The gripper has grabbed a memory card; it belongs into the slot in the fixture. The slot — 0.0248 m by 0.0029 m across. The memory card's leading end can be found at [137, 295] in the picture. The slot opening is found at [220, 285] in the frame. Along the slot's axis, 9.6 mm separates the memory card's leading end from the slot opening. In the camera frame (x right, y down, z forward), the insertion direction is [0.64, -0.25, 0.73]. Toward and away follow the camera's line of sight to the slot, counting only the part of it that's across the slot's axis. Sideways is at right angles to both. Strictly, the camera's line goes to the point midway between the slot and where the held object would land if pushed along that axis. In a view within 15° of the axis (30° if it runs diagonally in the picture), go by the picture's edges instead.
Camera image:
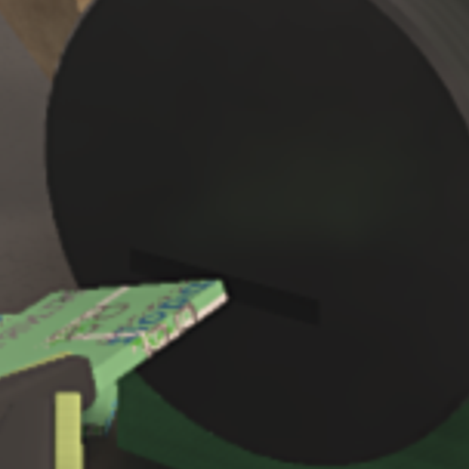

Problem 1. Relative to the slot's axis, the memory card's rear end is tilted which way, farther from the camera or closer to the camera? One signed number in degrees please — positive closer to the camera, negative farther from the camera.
-3

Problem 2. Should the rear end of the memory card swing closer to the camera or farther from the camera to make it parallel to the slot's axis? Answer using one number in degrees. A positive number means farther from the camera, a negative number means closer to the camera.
-3

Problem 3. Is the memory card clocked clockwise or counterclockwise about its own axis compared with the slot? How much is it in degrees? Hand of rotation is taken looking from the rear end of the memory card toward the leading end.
18° counterclockwise

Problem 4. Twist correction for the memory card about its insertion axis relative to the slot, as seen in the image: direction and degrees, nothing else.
clockwise 18°

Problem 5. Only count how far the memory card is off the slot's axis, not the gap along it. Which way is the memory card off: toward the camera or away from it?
Away from the camera, 2 mm.

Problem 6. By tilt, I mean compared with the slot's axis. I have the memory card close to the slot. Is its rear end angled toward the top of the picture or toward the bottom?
Bottom

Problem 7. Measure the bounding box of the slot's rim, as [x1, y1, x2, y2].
[129, 247, 319, 326]

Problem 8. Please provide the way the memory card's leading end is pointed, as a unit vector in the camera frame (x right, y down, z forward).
[0.63, -0.33, 0.70]

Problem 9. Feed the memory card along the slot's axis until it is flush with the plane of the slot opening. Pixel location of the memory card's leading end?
[190, 266]

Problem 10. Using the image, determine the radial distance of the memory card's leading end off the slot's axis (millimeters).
4
